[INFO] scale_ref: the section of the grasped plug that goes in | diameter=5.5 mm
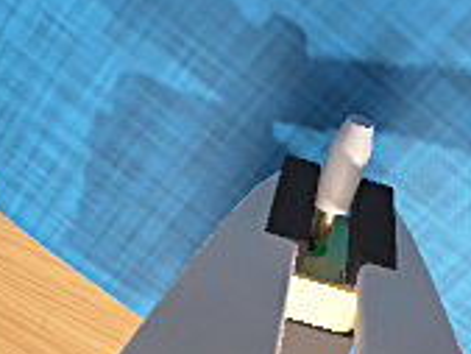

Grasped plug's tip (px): [317, 237]
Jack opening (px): [306, 244]
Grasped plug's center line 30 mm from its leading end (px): [353, 141]
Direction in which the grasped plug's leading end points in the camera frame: [-0.33, 0.87, 0.37]
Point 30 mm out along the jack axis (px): [341, 146]
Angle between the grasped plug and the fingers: 90°
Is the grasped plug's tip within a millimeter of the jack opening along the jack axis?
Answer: Yes
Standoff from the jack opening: 0 mm
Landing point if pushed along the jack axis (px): [317, 237]
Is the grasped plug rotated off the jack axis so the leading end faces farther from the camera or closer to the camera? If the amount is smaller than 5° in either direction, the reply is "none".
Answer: none
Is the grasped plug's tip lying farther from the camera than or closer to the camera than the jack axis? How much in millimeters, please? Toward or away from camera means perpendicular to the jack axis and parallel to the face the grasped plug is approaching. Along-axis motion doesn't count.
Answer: Farther, 5 mm
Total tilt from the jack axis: 0°
